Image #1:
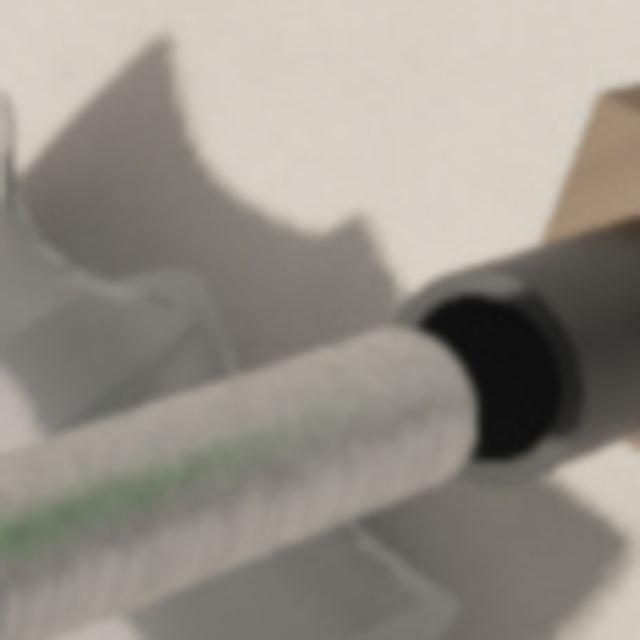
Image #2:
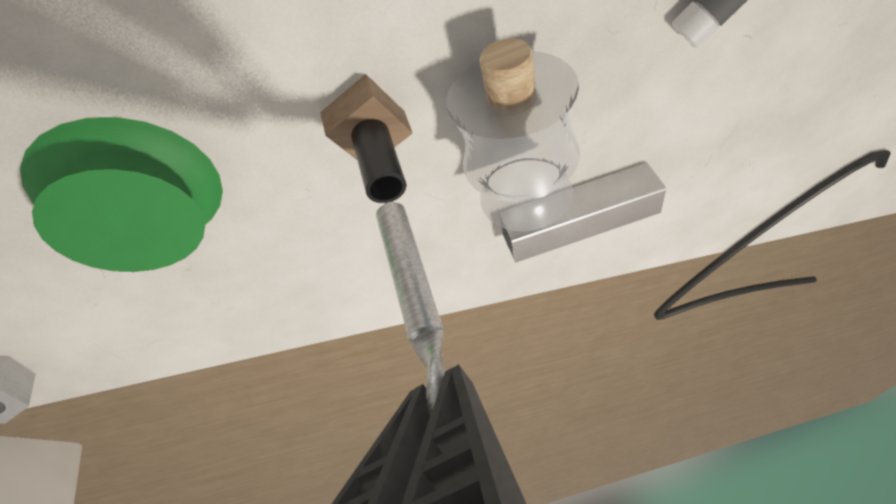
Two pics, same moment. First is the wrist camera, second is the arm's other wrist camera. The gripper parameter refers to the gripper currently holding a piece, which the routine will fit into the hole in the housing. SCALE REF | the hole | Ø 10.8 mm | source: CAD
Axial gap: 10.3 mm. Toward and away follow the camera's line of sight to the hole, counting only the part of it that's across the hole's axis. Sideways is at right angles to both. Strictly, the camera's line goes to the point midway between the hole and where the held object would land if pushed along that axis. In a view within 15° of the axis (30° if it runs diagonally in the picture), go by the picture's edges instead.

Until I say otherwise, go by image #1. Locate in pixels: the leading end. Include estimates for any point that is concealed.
(411, 405)

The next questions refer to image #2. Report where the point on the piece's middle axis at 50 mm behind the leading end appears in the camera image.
(430, 349)

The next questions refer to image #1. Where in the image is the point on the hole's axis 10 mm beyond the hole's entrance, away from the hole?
(401, 407)

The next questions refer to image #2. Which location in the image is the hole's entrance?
(386, 188)

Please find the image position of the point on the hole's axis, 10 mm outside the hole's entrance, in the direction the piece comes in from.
(392, 210)

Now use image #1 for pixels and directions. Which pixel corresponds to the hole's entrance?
(482, 378)

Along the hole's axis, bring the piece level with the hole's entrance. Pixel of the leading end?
(495, 374)

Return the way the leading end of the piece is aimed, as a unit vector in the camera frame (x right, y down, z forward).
[0.67, -0.05, 0.74]

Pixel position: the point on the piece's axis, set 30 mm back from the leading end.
(119, 512)

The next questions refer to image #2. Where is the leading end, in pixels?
(390, 210)

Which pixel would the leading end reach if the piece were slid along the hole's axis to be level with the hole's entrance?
(383, 188)
